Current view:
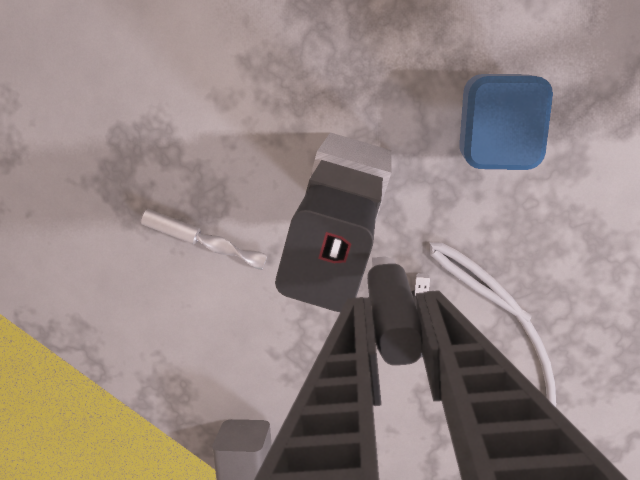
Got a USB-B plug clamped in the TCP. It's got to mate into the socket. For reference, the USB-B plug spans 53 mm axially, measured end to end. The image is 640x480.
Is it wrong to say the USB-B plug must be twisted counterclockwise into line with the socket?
Yes

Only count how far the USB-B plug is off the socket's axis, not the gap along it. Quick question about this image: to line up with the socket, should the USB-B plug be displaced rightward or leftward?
It should be displaced leftward.

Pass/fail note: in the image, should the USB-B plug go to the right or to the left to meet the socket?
To the left

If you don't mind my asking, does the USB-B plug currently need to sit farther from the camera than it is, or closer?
closer

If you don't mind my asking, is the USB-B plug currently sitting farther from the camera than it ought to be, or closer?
farther

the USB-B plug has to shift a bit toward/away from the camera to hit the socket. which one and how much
toward, 2.5 mm

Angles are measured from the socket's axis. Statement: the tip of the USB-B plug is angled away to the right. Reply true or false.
false
